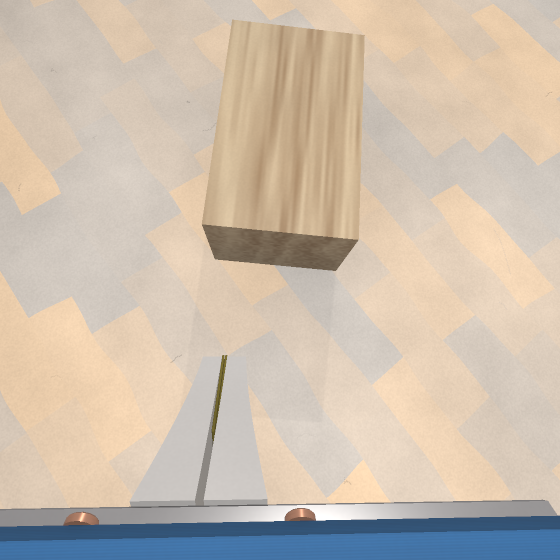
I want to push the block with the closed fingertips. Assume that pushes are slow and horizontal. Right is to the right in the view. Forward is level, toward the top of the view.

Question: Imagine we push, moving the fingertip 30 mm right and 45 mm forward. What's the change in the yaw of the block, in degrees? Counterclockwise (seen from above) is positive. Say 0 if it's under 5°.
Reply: 8

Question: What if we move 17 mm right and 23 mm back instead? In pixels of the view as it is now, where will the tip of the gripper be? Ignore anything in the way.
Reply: (283, 446)

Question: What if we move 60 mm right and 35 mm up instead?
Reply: (489, 360)
